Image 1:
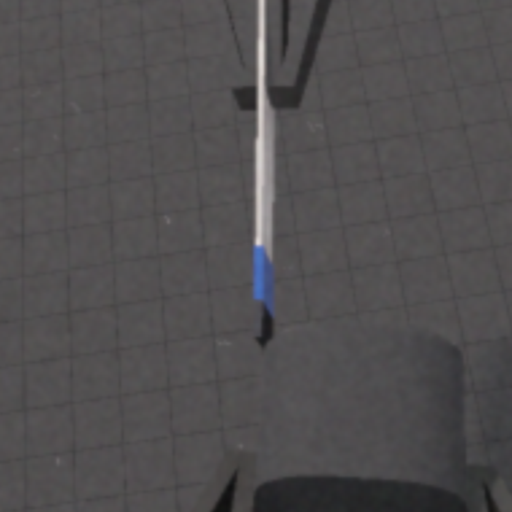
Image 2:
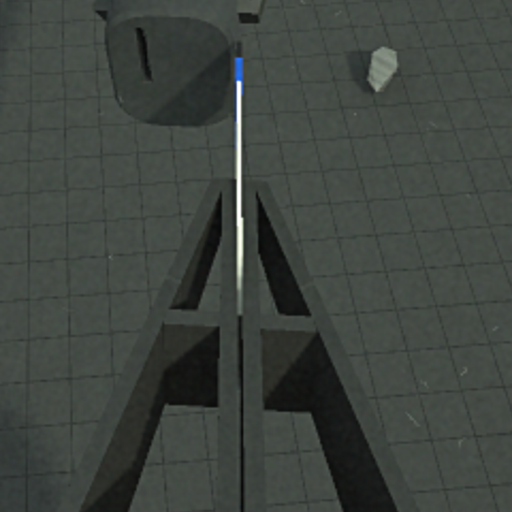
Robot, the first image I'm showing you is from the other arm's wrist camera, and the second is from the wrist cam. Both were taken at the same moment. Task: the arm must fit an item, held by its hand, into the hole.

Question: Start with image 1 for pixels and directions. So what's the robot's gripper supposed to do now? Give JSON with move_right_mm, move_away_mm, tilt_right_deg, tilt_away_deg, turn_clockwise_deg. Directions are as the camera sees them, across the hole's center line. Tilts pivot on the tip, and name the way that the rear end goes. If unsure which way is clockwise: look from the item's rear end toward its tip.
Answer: {"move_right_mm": 15.4, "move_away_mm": -2.0, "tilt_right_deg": 3, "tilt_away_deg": 14, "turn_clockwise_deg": -3}
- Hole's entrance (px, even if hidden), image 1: x=403, y=361
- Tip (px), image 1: x=263, y=345
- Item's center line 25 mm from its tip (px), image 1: x=266, y=130
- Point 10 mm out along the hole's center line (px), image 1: x=404, y=277
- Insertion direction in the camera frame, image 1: [-0.08, 0.84, -0.54]
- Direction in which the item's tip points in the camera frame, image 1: [-0.02, 0.95, -0.32]
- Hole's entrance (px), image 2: x=143, y=56
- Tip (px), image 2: x=238, y=75
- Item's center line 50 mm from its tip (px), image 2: x=238, y=341
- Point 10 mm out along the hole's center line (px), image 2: x=136, y=107
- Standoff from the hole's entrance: 1.8 mm
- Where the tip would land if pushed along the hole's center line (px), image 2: x=238, y=66
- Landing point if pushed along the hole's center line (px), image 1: x=262, y=360
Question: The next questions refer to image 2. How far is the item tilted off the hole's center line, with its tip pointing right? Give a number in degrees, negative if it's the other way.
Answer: -0.8
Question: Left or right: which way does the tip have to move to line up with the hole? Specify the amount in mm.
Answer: Left, 15.5 mm
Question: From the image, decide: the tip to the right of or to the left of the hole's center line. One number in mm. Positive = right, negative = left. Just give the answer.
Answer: 15.5
